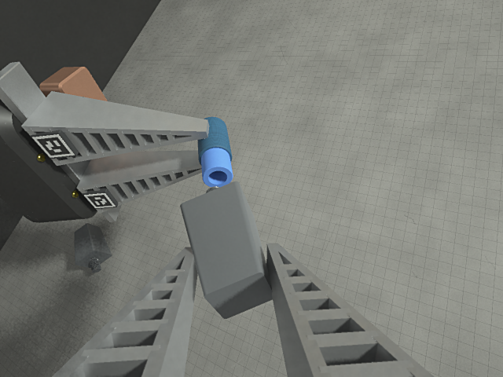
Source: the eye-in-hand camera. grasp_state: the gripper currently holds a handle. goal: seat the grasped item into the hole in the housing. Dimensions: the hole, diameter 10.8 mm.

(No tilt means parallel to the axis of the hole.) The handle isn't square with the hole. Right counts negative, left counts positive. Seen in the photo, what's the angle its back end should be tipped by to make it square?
6°
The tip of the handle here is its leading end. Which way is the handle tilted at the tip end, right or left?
Left
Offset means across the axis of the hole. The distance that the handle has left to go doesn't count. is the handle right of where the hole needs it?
no
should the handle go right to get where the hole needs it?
yes
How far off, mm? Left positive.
2.8 mm
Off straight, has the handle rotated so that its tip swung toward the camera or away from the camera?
Away from the camera
